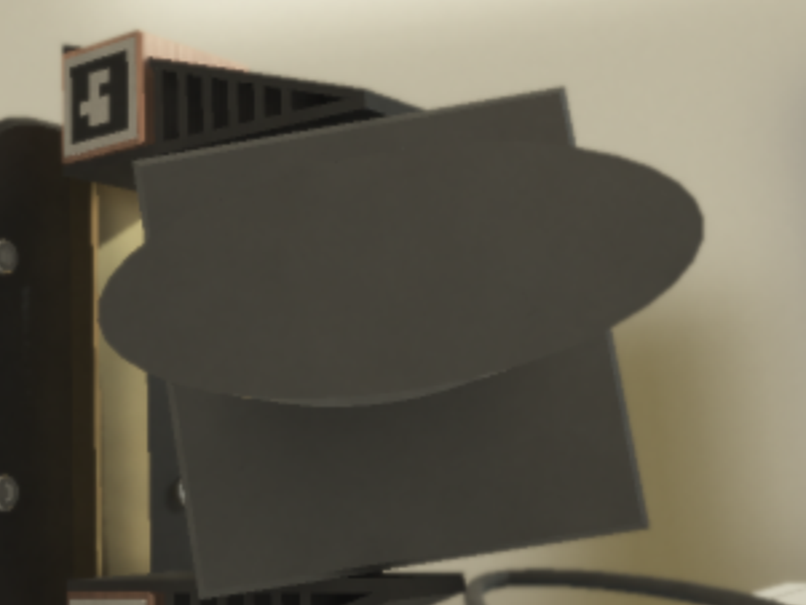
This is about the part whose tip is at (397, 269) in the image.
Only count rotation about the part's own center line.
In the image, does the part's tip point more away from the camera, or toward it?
Toward
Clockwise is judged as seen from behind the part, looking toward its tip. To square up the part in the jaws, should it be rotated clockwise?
No
